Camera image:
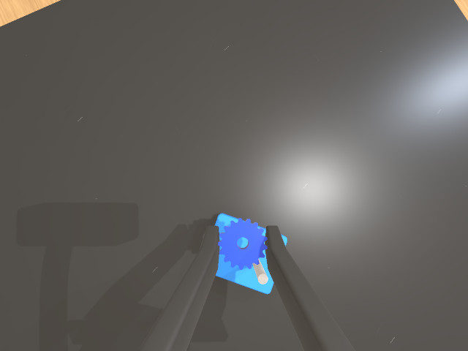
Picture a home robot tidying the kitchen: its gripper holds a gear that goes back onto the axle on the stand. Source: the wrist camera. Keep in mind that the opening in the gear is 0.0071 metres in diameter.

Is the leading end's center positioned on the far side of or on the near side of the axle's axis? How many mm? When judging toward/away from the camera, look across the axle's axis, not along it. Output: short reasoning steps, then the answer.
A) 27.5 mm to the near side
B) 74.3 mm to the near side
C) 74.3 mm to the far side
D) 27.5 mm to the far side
Leading end at (242, 241), axle at (262, 279)
Gap along the axis ≈ 4.7 mm
Pushed straight on, it lands at (242, 240)
Its miss has a component of 43.4 px to the near side
Scale that way ≈ 1.58 px/mm
Offset = 43.4 / 1.58 = 27.5 mm
So: A
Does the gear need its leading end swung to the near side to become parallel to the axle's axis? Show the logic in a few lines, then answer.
Leading end at (242, 241)
10 mm back along its center line: (242, 243)
If it were straight, that would be at (243, 245)
The difference has a component of 1.6 px to the near side
At about 1.73 px/mm, that's 1.6 / 1.73 = 0.9 mm
Its tail end leans asin(0.9 / 10) = 5° that way, so its leading end points to the far side
So: Yes
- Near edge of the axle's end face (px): (261, 274)
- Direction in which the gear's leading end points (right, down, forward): [-0.01, 0.19, 0.98]
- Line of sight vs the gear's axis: 5°
